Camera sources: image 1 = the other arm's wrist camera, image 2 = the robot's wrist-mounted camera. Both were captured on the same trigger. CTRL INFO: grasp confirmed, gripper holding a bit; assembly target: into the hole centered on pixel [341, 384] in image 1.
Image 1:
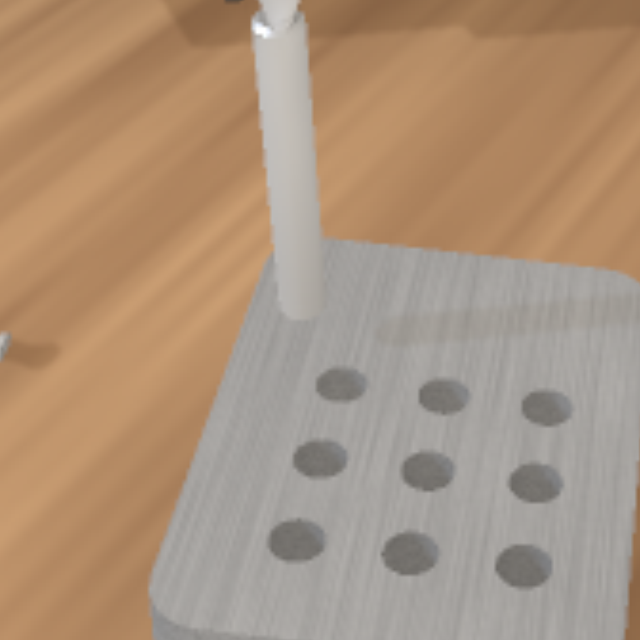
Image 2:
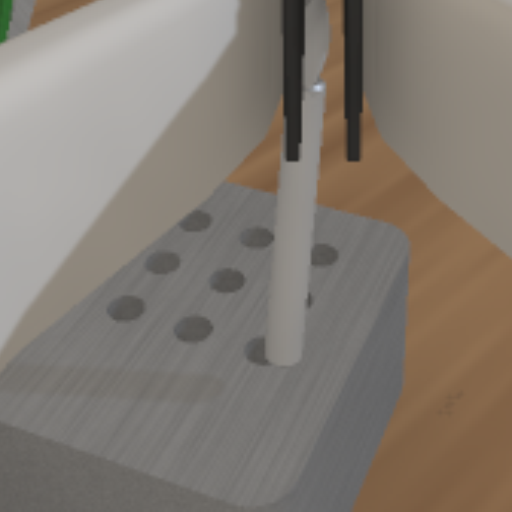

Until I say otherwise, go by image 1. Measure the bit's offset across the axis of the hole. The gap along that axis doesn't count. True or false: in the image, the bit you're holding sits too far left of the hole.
True

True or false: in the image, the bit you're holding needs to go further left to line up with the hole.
False

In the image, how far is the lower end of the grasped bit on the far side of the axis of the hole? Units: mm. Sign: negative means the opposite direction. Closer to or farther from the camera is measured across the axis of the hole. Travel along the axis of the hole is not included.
+4.5

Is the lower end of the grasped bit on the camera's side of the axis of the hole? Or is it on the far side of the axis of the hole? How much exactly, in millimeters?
4.5 mm to the far side

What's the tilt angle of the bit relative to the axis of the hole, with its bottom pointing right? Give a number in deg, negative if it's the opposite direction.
+3

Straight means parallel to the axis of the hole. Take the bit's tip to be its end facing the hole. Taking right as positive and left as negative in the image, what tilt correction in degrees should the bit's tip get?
-3°

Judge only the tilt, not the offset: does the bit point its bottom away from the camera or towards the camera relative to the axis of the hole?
away

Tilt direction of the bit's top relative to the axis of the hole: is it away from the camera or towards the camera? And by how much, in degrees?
6° towards
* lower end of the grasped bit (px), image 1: (303,306)
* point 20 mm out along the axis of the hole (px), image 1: (341,163)
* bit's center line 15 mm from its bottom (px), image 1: (290,155)
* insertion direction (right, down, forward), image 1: [-0.08, 0.82, 0.57]
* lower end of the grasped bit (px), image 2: (282,356)
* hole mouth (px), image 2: (263,350)
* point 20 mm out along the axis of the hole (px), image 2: (265,168)
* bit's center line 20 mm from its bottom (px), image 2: (300,153)
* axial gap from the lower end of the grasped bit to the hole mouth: 3.7 mm
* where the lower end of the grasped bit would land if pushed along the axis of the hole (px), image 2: (282,390)
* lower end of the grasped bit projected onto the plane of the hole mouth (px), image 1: (303,343)

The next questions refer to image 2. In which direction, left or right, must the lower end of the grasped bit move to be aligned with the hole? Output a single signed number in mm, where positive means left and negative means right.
+1.8

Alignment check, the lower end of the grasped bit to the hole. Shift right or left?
left
